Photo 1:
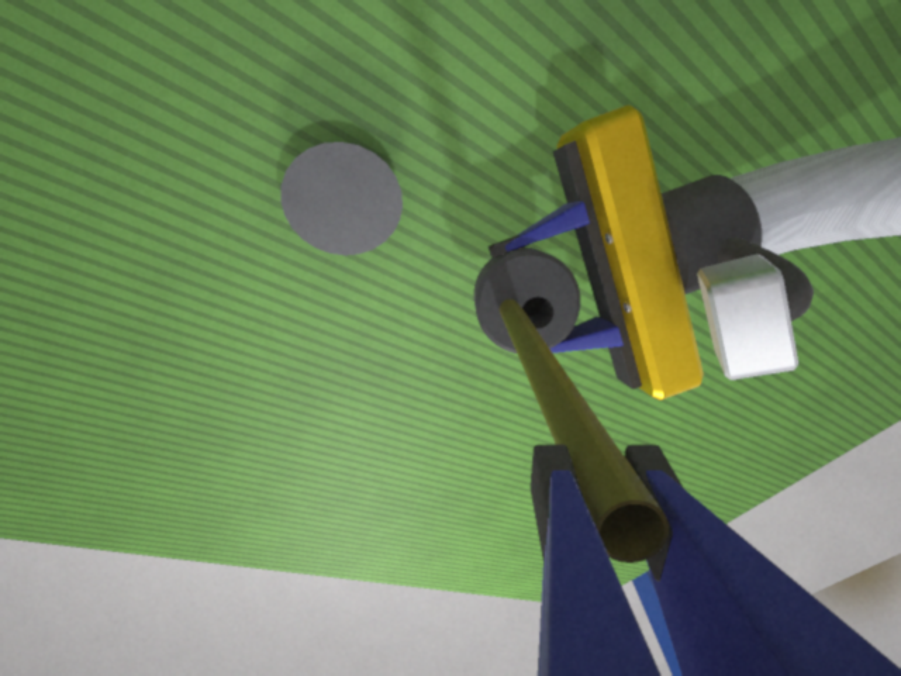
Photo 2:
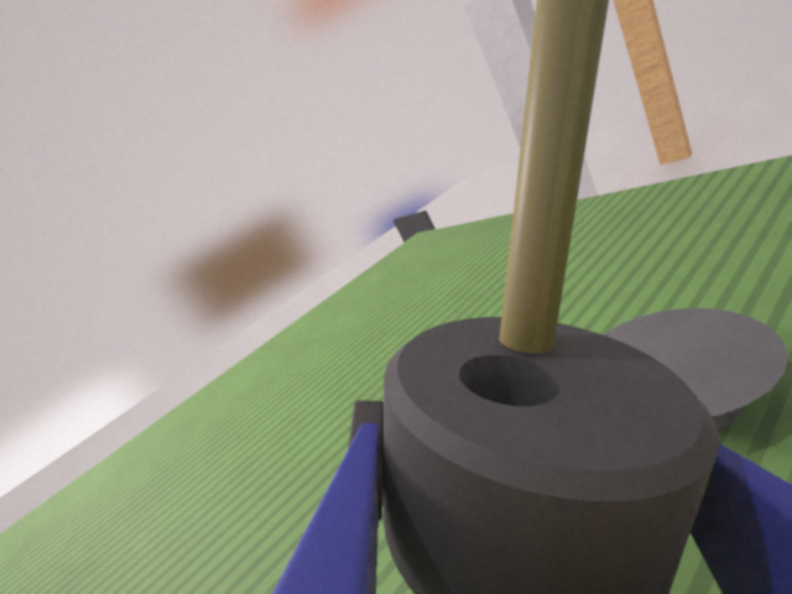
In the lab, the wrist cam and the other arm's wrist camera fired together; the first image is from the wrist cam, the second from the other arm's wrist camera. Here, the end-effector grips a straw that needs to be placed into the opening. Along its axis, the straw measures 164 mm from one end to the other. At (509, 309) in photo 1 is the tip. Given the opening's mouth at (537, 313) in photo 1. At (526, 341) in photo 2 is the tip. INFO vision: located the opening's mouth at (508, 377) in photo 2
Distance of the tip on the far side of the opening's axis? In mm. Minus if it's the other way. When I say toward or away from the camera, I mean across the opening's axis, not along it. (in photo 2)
13

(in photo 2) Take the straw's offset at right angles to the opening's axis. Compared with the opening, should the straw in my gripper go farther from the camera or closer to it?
It should go closer to the camera.
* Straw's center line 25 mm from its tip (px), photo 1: (515, 319)
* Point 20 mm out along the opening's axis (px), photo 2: (523, 255)
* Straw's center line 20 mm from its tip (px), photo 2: (540, 234)
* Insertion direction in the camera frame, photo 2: [-0.02, 0.94, 0.34]
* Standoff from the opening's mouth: 1 mm
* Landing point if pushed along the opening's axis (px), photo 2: (525, 345)
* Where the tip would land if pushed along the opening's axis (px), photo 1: (509, 308)
